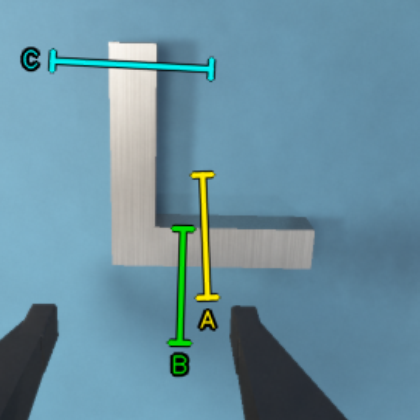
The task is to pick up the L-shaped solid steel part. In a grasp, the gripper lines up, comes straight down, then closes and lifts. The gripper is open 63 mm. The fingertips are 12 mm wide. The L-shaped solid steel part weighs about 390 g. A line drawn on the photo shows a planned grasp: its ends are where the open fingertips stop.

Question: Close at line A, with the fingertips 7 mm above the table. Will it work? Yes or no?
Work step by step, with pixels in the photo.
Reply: Open fingertips: (202, 174) and (207, 297)
Way in: clear.
The fingers overlap it by 8 mm from their tips.
Width at the pads: 19 mm
Once gripped, the pads press on it head-on.
Weight: about 390 g
Center of mass: (176, 193), 27 mm horizontally from the middle of where it's gripped
The pads can hold that.
Answer: Yes
